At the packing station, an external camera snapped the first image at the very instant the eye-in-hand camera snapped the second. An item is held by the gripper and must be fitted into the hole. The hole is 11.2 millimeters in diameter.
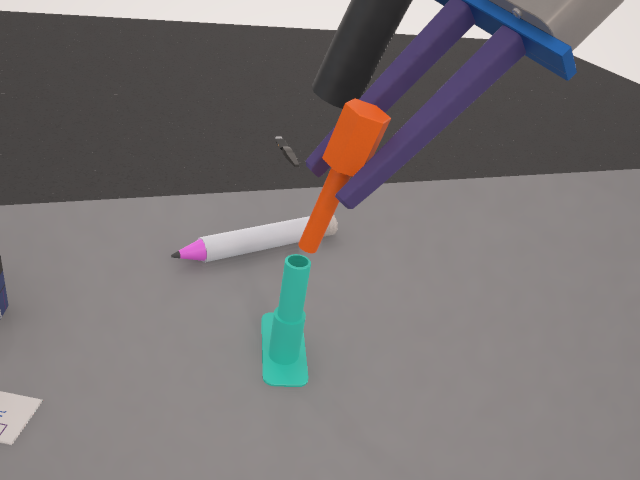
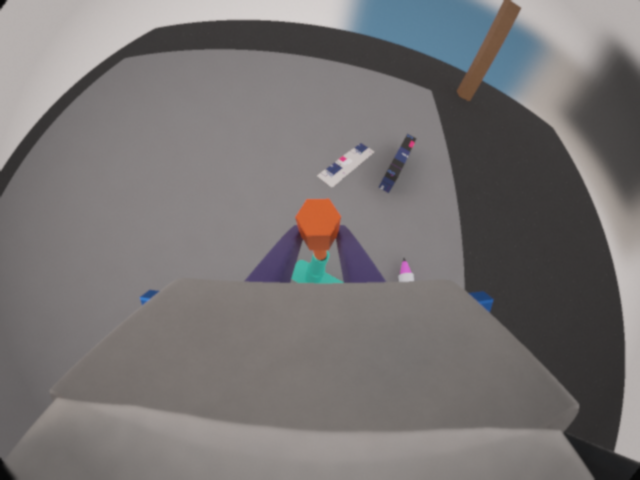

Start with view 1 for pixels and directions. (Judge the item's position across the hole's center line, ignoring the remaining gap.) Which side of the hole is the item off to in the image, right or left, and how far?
Right, 4 mm
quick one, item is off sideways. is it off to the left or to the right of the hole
to the right
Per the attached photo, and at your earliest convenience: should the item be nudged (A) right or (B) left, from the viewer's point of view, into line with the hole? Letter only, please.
B
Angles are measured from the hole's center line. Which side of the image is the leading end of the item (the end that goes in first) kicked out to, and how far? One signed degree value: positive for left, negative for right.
13°
